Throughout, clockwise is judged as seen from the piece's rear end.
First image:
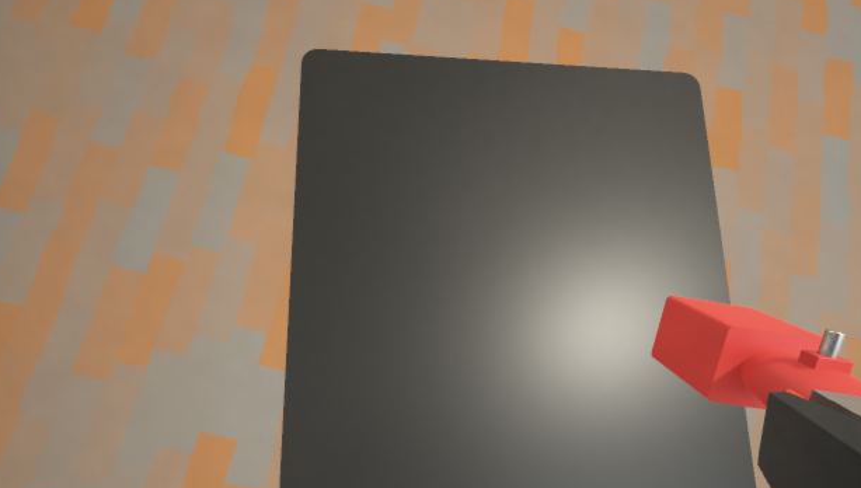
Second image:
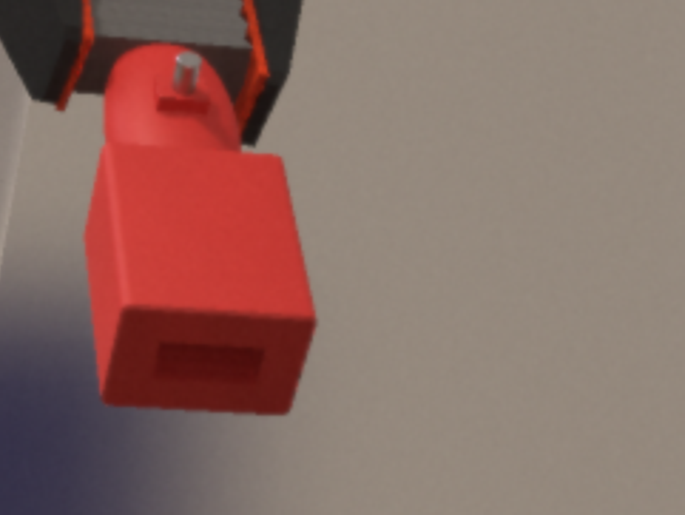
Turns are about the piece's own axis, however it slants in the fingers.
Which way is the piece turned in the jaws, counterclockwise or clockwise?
Clockwise

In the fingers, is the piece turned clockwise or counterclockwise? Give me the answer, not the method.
Clockwise
